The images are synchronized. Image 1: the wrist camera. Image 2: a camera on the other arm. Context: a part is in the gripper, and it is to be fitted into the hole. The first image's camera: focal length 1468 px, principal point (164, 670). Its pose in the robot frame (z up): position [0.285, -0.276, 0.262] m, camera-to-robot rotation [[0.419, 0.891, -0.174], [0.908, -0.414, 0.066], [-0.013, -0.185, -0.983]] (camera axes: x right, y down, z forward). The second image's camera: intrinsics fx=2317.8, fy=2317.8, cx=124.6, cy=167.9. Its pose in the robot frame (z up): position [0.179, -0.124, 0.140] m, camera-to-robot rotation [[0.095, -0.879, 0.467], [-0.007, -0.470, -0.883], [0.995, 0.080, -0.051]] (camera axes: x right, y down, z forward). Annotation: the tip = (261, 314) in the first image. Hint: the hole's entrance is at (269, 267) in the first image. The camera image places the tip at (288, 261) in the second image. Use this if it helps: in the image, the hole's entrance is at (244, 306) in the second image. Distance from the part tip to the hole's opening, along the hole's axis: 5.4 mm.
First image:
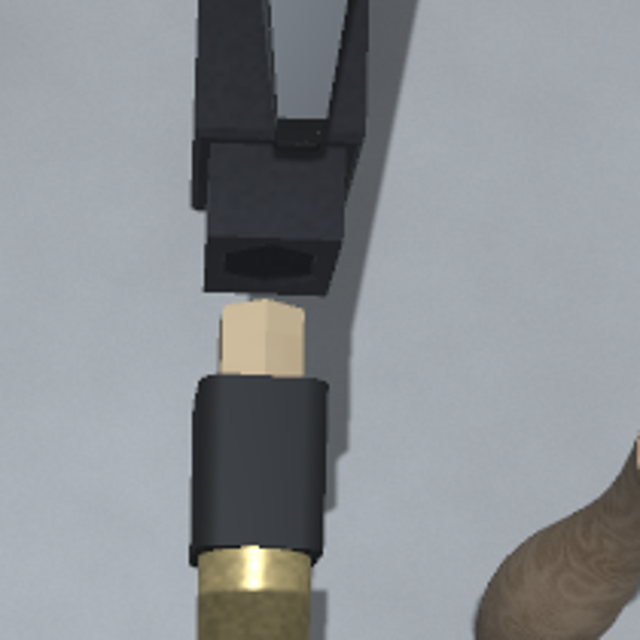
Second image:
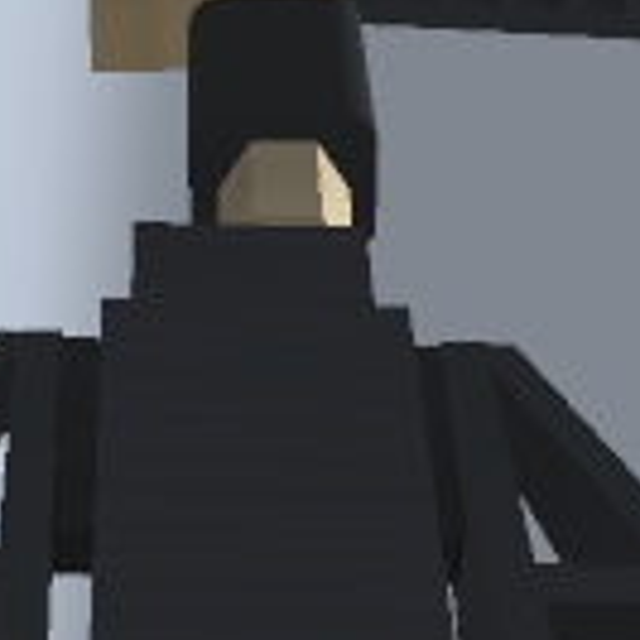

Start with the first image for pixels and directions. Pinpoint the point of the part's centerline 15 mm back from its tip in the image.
(256, 484)
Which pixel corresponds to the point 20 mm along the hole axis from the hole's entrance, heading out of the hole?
(263, 488)
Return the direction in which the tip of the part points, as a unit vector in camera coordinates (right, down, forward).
[0.03, -0.99, 0.11]
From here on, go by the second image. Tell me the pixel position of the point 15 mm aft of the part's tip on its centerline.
(278, 118)
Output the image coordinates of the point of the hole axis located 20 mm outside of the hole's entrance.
(235, 110)
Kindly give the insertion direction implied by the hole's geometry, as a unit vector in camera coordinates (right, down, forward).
[-0.01, 0.57, -0.82]
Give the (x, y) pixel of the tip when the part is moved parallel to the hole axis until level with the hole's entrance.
(292, 318)
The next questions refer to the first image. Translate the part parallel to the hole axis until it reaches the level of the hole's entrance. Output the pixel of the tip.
(263, 255)
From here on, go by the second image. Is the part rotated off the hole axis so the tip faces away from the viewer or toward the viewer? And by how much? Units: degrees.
0°
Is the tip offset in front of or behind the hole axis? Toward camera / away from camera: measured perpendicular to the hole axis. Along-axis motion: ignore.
Behind
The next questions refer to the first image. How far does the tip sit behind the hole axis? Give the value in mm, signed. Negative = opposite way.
-2.8
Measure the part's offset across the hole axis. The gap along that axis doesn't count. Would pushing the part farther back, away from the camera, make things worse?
No
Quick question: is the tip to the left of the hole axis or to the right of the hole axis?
Left
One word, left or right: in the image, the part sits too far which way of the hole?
left
